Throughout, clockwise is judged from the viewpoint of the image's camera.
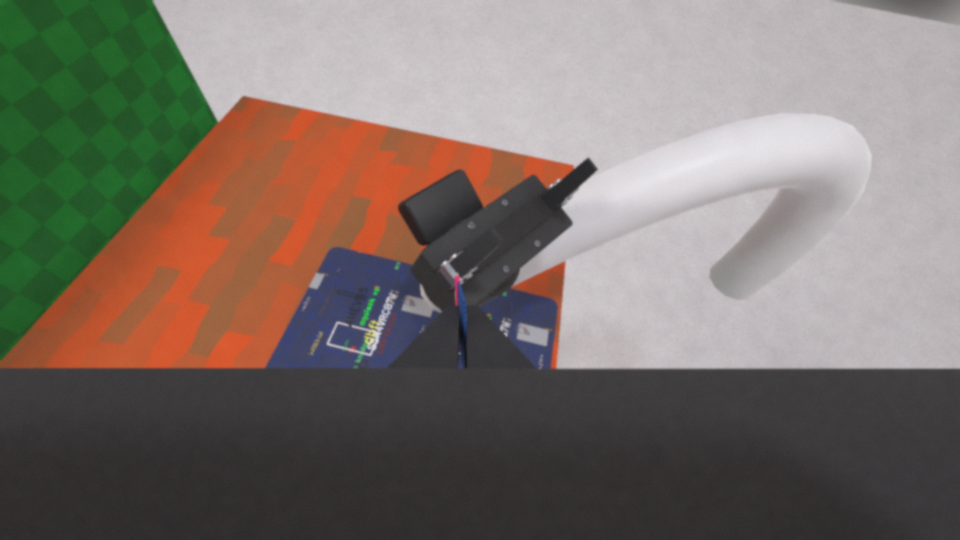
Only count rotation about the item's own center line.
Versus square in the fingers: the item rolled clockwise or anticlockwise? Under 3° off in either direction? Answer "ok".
ok
